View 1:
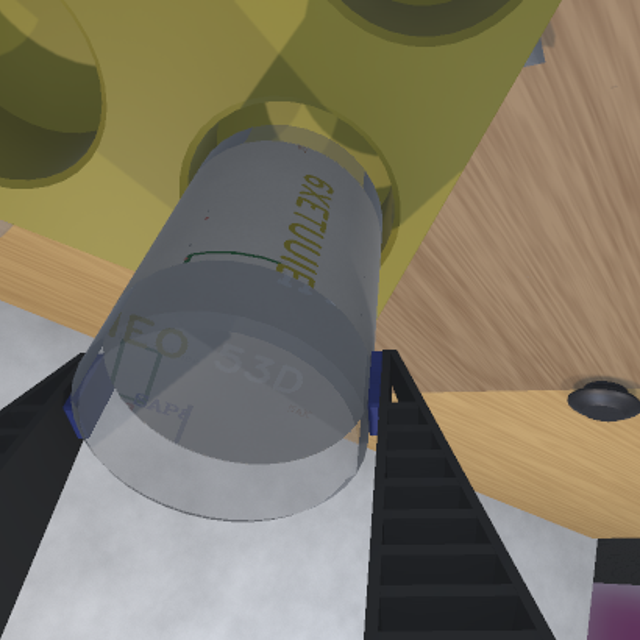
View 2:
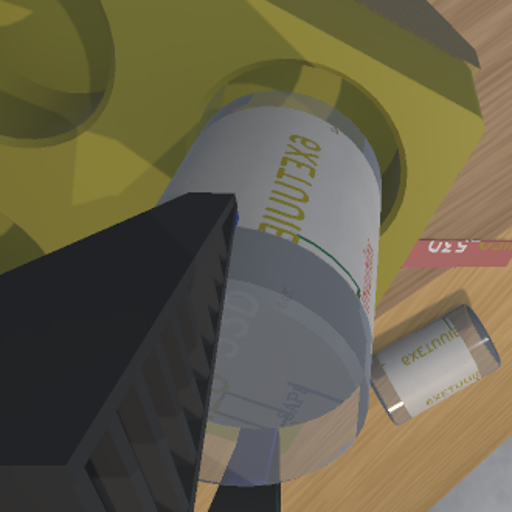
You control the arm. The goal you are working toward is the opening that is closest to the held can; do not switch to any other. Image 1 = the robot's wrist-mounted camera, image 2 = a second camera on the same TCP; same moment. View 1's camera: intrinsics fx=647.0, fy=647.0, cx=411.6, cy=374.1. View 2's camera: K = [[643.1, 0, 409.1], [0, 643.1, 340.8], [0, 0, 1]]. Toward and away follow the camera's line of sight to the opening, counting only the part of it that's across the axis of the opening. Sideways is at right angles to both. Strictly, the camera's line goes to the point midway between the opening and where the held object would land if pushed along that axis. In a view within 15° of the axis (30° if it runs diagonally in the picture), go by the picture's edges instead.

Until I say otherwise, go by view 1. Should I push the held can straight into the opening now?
Yes. It's lined up and straight, so slide it straight in.
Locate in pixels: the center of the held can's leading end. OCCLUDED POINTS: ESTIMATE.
x=289, y=216
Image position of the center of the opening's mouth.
x=291, y=209
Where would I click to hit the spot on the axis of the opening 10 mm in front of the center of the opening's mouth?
x=286, y=224
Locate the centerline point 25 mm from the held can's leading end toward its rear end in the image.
x=276, y=258
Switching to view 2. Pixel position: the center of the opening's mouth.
x=298, y=172
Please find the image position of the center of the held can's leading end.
x=289, y=182
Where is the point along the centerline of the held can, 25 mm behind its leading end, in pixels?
x=276, y=224
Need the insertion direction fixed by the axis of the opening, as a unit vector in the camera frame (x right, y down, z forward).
[-0.01, -0.64, 0.76]
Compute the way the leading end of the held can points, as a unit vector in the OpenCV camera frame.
[0.00, -0.65, 0.76]
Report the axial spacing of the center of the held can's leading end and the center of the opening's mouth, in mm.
8
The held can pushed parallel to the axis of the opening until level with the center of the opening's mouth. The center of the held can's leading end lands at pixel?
x=292, y=170
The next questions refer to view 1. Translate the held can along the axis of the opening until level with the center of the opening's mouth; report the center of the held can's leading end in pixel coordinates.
x=293, y=205
